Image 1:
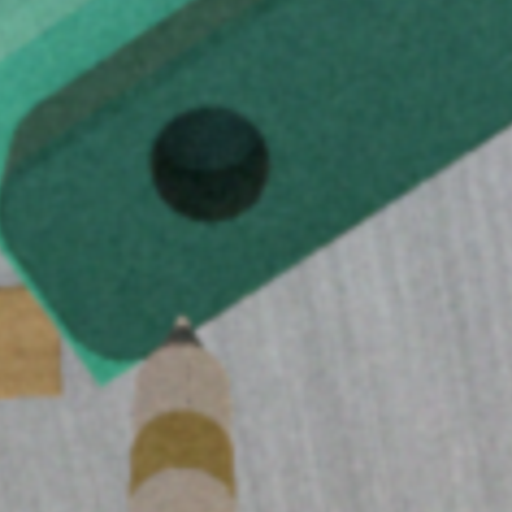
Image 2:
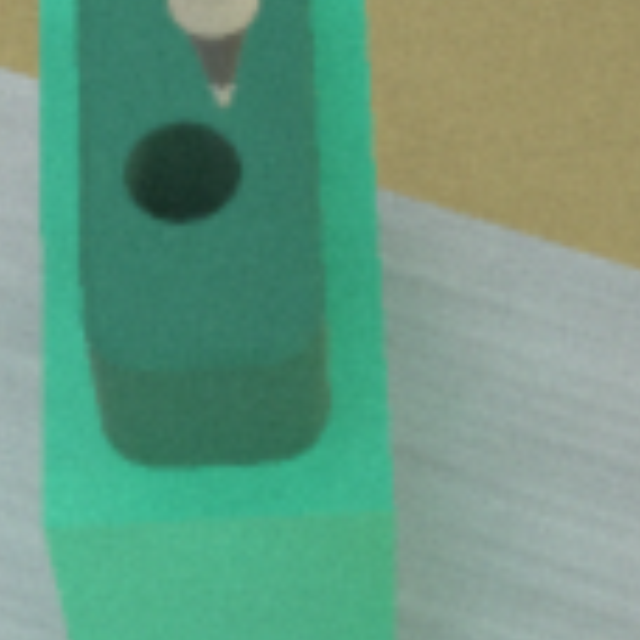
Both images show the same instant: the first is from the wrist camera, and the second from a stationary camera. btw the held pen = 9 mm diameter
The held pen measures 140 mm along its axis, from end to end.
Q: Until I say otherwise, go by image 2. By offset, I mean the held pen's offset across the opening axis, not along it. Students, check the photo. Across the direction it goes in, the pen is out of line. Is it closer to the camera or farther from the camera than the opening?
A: Closer

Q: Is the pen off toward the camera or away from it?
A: toward

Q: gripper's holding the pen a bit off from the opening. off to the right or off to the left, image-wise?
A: to the right

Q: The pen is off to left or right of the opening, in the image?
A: Right
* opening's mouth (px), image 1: (209, 164)
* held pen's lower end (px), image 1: (182, 321)
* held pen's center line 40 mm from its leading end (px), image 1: (182, 472)
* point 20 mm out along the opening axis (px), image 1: (212, 216)
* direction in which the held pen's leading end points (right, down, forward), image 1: [0.00, -0.27, 0.96]
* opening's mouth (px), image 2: (182, 172)
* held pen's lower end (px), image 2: (223, 102)
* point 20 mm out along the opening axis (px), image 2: (171, 77)
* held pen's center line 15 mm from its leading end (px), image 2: (216, 24)
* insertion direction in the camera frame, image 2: [0.07, 0.44, 0.89]
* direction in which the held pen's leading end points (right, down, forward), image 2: [0.07, 0.44, 0.89]
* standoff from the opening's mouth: 27 mm
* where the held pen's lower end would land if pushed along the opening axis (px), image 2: (235, 228)
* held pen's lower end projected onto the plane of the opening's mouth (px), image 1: (182, 243)
